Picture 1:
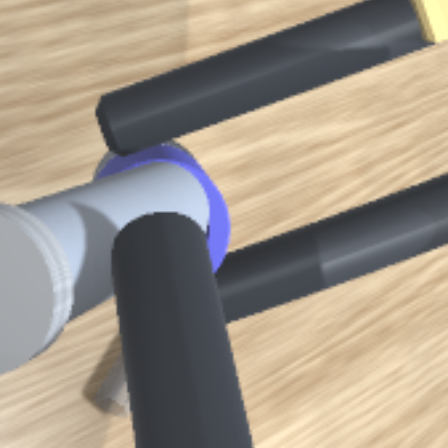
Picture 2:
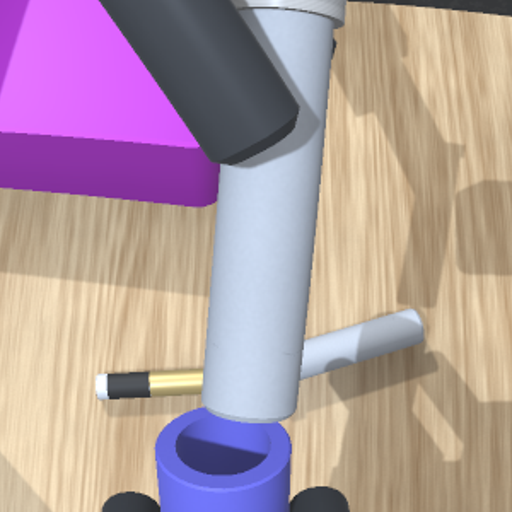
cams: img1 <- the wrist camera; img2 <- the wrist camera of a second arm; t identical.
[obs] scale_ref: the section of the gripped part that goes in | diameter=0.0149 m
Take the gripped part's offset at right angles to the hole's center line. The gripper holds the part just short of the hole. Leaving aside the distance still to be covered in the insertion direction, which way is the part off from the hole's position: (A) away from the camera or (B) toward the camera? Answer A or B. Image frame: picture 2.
B
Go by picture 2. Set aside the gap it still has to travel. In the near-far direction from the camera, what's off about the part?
It's too near the camera.
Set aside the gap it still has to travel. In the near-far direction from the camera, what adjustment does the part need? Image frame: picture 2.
Move it farther from the camera.
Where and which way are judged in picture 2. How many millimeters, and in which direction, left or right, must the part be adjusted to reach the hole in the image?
4.1 mm, left
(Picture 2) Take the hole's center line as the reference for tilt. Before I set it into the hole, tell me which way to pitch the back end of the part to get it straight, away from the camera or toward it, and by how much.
Toward the camera by 19°
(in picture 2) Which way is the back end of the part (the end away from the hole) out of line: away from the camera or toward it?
Away from the camera
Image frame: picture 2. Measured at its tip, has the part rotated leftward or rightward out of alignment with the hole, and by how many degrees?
Leftward, 6°
